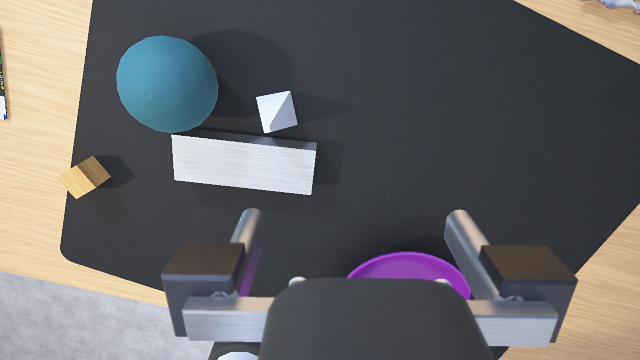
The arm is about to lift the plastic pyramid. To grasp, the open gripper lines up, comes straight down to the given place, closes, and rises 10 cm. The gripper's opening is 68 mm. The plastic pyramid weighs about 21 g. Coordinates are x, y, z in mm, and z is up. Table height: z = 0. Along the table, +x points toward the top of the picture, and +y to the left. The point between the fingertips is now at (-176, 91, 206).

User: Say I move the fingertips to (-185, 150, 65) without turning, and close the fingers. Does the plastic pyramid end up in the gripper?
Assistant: No

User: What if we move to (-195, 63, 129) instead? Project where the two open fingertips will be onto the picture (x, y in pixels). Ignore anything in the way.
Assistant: (335, 184) and (449, 185)

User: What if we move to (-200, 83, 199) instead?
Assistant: (291, 263) and (450, 265)

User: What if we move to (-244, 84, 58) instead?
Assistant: (307, 202) and (389, 202)
